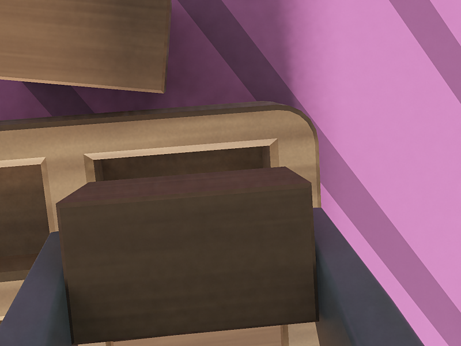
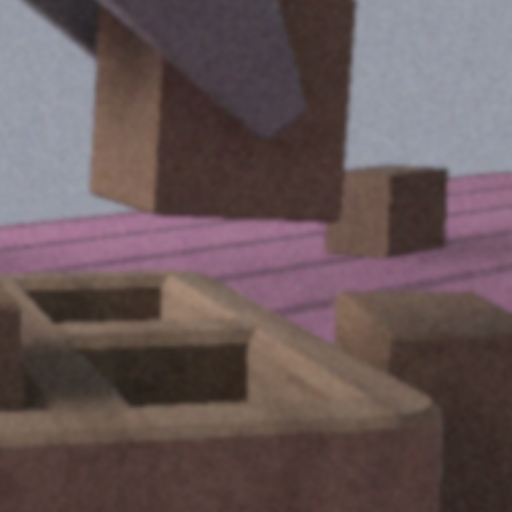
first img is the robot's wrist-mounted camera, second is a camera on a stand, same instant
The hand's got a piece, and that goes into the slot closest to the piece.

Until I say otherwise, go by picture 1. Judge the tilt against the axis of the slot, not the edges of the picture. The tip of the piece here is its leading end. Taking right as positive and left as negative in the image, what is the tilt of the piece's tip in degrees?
2.1°
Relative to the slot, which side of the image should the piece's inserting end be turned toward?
Left
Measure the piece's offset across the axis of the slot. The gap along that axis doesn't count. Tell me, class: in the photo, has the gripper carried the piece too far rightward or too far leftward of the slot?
It has carried it too far rightward.
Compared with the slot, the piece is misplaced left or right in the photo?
Right
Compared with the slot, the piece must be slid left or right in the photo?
Left
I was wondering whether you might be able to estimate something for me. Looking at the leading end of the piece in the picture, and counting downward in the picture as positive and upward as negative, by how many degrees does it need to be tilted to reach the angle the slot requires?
-3.3°
